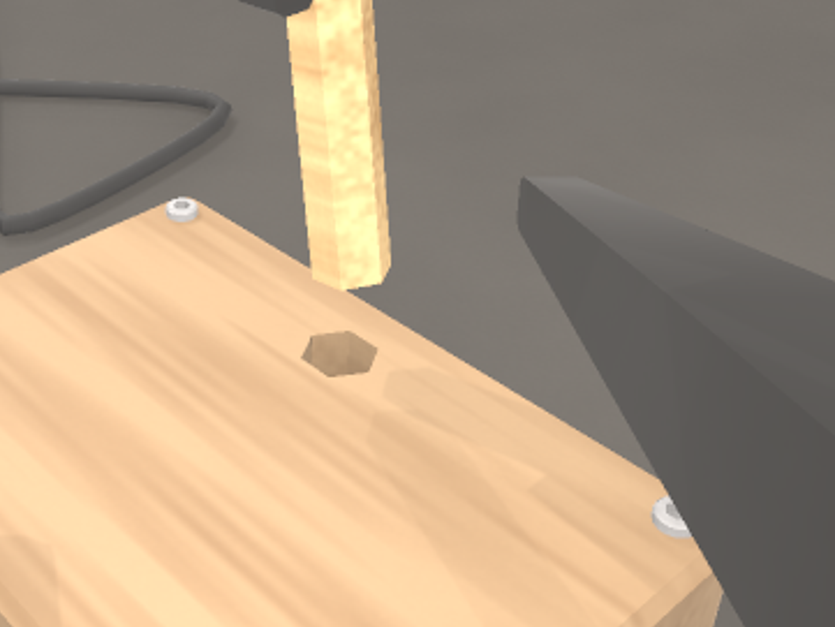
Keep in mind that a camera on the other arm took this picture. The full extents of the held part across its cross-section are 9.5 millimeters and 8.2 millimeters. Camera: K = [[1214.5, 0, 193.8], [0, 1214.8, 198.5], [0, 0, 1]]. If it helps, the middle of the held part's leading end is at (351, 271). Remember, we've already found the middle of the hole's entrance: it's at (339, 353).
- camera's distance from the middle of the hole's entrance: 15.2 cm
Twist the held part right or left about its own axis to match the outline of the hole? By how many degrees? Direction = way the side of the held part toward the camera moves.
0.0°
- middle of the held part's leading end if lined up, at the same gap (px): (343, 266)
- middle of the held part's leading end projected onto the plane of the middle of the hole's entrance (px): (347, 358)
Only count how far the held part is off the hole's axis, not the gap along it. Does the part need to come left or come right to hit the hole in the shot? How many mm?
Left, 1 mm
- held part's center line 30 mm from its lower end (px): (330, 22)
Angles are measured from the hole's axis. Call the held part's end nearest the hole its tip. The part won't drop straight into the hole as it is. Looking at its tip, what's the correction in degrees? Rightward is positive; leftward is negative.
-6.7°
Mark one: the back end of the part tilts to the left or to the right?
left
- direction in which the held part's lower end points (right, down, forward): [0.13, 0.91, 0.39]
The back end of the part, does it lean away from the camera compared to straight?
Yes
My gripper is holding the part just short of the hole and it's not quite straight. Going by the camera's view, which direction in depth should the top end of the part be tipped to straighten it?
Toward the camera
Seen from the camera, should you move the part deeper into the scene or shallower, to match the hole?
Deeper
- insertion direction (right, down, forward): [0.03, 0.86, 0.51]
